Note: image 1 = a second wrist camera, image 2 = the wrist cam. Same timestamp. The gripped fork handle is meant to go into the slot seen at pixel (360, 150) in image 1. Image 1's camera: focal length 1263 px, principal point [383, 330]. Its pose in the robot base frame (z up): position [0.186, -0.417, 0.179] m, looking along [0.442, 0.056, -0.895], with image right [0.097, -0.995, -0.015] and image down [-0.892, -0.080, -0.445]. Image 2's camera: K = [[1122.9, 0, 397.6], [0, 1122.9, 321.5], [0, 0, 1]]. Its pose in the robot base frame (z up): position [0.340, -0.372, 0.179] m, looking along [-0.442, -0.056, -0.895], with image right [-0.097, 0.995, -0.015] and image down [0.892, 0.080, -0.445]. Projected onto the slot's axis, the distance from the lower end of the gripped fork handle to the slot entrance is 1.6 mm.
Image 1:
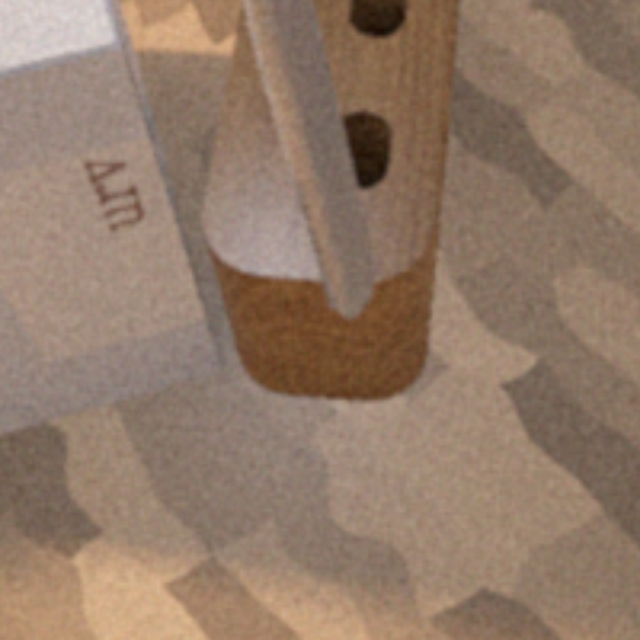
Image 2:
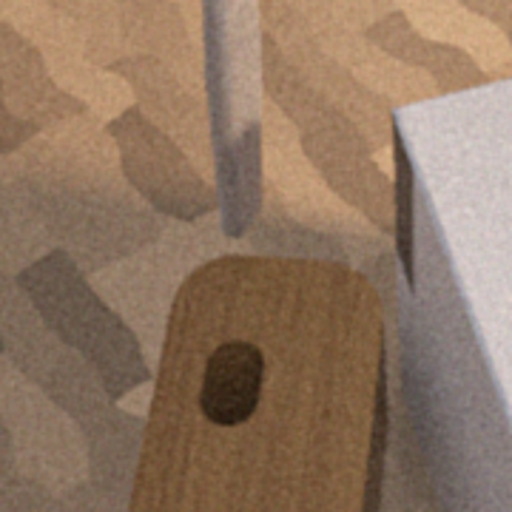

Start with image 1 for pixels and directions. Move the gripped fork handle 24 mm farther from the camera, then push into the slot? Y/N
No. Tilt the gripped fork handle's top 6 deg right and 8 deg closer to the camera, pivoting on its lower end. Twist it 25 deg counterclockwise, as seen from its top. Then make that move, and slide it straight in.
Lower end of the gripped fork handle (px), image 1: [357, 303]
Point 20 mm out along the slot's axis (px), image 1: [355, 54]
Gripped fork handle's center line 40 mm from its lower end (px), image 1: [295, 68]
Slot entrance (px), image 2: [232, 382]
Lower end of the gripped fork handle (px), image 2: [242, 225]
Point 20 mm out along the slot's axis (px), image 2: [208, 316]
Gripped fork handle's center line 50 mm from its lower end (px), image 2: [230, 32]
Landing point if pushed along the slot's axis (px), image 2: [243, 231]
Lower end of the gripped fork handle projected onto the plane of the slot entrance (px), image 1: [358, 309]
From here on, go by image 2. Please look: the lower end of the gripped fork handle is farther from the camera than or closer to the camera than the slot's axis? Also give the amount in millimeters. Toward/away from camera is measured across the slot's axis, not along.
Farther, 23 mm
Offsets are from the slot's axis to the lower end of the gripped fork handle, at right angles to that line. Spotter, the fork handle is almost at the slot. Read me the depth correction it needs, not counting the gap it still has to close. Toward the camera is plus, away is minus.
+23 mm
